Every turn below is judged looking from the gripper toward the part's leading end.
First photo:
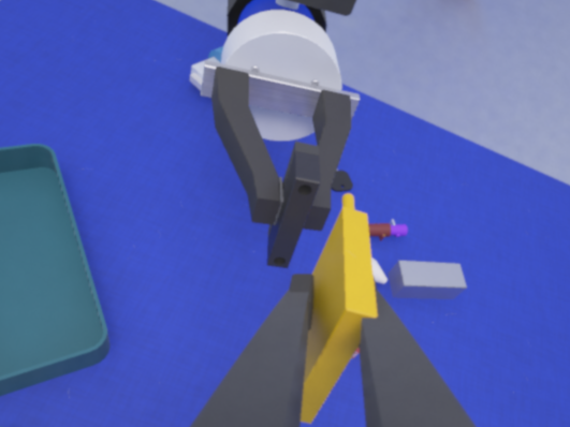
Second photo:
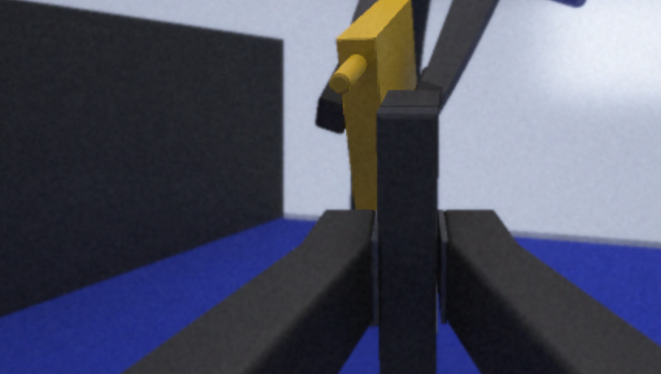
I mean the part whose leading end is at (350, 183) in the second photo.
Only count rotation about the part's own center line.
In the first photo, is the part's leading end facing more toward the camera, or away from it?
Away

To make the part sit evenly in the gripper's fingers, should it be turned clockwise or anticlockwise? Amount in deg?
Anticlockwise, 20°

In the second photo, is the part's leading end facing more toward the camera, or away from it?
Toward
